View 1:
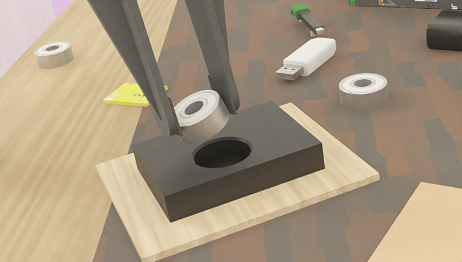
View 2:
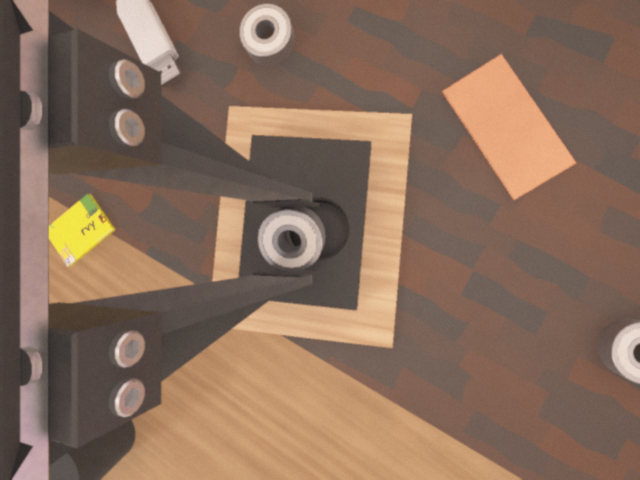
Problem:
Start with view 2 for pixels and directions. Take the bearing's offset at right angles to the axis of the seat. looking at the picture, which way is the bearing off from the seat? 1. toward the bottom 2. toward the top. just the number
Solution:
1
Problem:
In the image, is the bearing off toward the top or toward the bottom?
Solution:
Bottom
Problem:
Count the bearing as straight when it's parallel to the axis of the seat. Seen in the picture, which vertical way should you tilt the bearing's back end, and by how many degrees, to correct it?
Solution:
Up, 18°
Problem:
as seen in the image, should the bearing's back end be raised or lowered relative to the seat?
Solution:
it should be raised.
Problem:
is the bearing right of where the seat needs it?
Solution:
no
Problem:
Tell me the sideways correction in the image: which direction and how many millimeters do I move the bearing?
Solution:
Right, 7.9 mm
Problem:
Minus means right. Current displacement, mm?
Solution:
7.9 mm
